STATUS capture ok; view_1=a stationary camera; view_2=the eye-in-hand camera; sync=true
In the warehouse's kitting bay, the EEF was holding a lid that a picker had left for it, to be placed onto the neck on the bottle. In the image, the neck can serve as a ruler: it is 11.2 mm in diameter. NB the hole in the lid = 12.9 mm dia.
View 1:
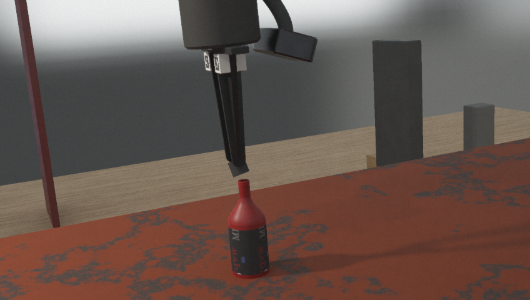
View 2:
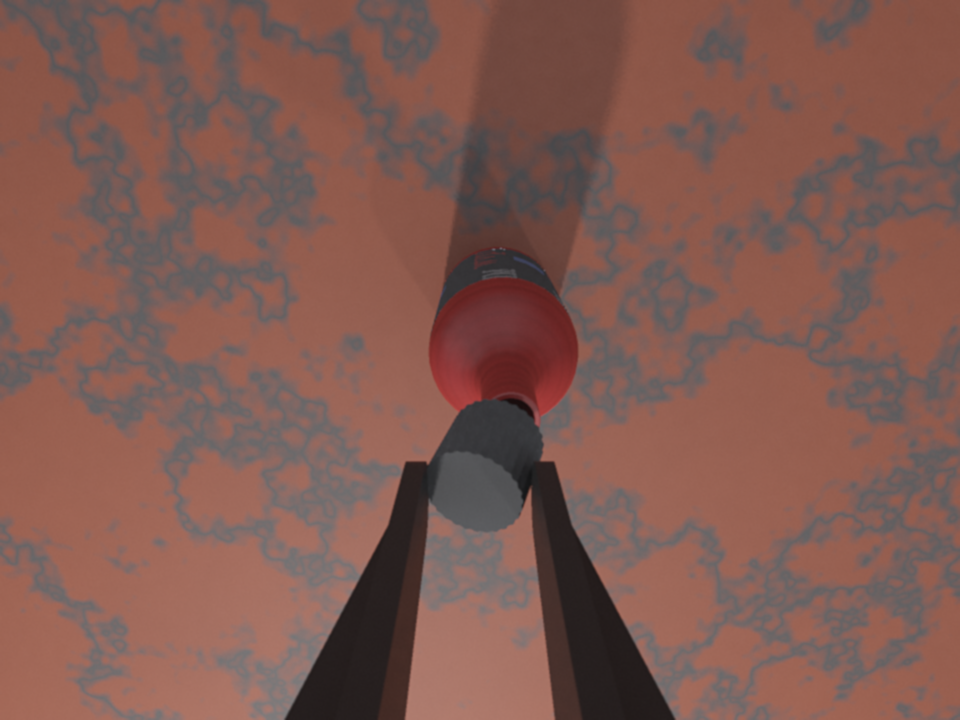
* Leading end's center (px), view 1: (241, 174)
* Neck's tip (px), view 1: (243, 180)
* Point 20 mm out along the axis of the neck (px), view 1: (241, 160)
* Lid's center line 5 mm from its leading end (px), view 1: (239, 169)
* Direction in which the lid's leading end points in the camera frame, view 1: [0.37, 0.93, -0.01]
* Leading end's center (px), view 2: (497, 438)
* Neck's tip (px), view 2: (510, 420)
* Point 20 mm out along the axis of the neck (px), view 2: (516, 472)
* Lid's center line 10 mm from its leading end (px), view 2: (481, 474)
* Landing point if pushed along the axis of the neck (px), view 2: (497, 425)
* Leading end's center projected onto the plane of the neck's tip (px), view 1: (241, 179)

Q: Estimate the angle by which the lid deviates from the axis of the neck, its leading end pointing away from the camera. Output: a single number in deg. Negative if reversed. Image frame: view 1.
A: -14

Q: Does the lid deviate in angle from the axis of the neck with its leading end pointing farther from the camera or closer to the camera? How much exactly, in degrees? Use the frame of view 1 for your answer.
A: Closer, 14 degrees

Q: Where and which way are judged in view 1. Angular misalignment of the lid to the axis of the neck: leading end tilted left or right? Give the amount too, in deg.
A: Right, 17 degrees

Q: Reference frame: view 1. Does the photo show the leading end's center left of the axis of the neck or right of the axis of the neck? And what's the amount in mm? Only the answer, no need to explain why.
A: Left, 2 mm

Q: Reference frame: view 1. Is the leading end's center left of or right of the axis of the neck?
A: Left

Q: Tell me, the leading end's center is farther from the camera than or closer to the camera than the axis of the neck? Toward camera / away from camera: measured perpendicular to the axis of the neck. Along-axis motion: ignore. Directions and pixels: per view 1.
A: Farther

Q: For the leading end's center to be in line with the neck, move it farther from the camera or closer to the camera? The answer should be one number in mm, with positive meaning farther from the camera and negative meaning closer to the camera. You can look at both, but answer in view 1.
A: -2
